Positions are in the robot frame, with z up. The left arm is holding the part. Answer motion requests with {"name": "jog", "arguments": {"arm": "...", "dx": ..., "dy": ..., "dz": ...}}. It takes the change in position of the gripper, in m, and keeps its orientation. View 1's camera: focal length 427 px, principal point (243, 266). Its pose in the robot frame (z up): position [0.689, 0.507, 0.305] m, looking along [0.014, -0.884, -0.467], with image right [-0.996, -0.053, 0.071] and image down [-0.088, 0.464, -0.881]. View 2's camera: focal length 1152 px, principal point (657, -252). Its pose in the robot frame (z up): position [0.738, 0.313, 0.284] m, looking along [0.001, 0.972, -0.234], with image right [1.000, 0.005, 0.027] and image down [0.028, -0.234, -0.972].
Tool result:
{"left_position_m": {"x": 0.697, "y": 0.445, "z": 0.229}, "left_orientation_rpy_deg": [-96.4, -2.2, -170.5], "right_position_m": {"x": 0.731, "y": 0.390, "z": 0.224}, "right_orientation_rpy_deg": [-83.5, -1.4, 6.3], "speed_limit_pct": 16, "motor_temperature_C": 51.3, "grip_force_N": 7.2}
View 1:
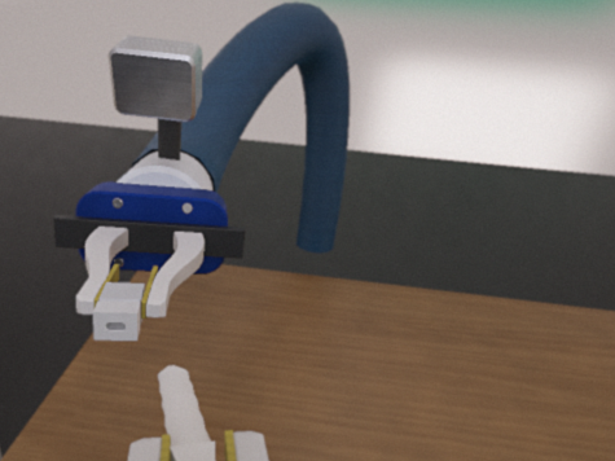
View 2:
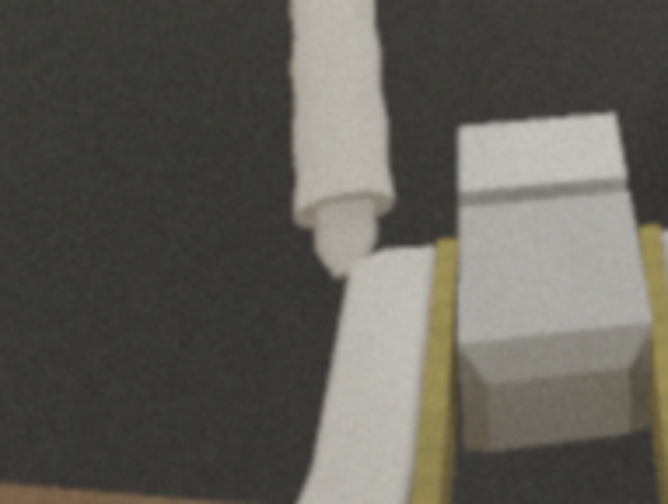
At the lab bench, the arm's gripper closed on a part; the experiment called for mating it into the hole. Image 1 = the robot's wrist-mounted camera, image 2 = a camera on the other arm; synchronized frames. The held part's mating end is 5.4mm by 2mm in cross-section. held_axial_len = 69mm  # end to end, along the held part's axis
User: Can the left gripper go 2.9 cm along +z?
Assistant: {"name": "jog", "arguments": {"arm": "left", "dx": 0.000, "dy": 0.000, "dz": 0.029}}
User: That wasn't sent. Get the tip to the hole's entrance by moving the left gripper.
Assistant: {"name": "jog", "arguments": {"arm": "left", "dx": 0.017, "dy": -0.002, "dz": 0.013}}
